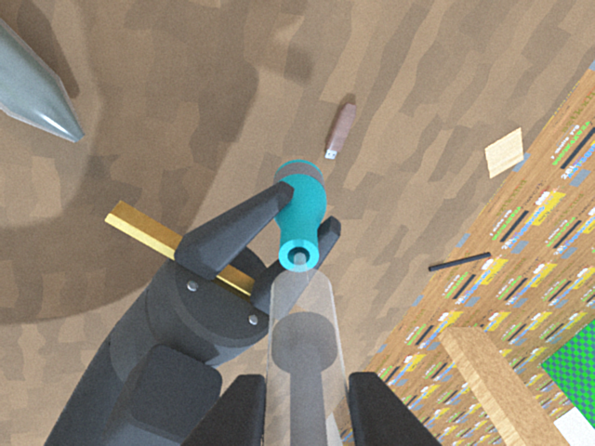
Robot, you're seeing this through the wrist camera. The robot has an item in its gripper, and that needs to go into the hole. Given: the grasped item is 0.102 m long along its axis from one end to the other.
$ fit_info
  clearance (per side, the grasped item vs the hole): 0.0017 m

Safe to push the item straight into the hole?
Yes. It's lined up and straight, so slide it straight in.
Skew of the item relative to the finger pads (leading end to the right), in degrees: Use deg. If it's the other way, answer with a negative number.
-1
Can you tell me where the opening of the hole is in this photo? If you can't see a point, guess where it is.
x=298, y=256
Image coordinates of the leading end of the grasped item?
x=299, y=257
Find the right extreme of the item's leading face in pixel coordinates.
x=305, y=257
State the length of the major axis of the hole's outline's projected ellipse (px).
23
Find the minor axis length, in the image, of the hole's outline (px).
19
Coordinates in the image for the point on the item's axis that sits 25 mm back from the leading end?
x=302, y=308
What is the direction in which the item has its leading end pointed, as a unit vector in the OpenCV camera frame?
[-0.03, -0.49, 0.87]
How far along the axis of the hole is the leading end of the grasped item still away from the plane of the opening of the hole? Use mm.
2.4 mm
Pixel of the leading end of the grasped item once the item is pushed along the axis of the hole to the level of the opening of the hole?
x=299, y=253
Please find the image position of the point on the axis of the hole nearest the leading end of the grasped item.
x=298, y=260
